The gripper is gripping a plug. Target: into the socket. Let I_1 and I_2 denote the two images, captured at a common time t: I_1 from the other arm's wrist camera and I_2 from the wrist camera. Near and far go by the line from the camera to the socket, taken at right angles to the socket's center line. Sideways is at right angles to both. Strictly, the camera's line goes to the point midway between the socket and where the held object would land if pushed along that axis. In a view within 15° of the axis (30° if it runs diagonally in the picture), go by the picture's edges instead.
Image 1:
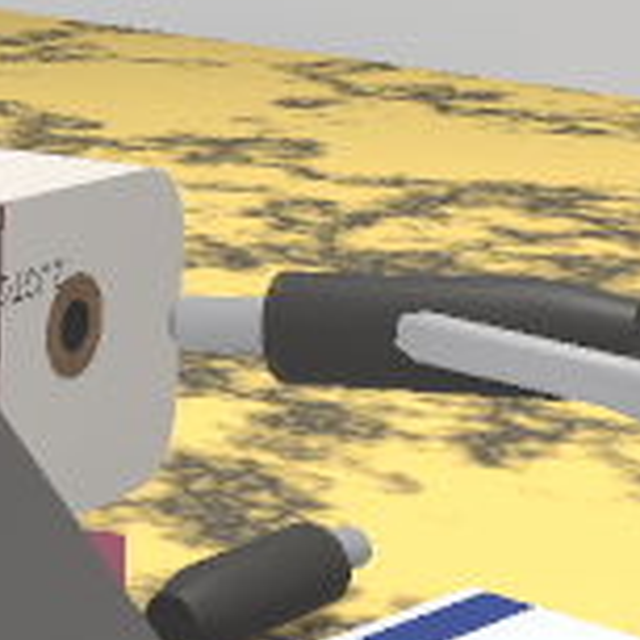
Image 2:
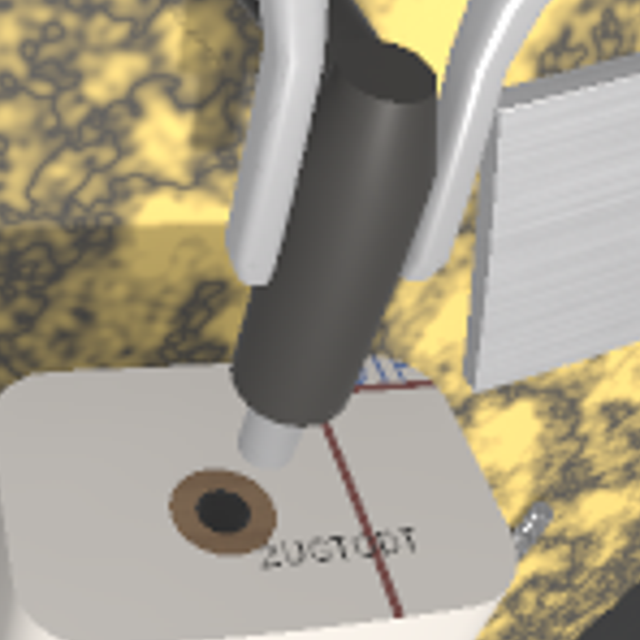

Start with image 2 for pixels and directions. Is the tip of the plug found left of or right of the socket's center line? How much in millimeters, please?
1.8 mm right
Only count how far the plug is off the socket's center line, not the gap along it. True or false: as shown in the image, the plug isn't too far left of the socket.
True
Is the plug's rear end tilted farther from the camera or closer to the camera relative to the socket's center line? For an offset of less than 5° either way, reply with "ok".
Closer
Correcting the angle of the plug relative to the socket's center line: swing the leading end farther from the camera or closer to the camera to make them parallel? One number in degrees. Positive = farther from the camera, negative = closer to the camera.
-7
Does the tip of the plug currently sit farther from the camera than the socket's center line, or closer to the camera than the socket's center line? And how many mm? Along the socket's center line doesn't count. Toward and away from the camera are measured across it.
1.8 mm closer
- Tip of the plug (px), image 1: (177, 322)
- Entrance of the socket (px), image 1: (74, 325)
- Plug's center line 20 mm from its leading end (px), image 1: (378, 331)
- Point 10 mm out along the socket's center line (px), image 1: (163, 342)
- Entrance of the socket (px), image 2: (223, 511)
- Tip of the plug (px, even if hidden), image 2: (264, 450)
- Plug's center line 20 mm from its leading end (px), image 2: (316, 303)
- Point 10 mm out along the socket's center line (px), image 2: (246, 444)
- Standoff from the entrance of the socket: 11.8 mm
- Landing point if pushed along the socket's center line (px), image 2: (235, 530)
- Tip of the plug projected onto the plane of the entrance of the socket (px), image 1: (72, 303)
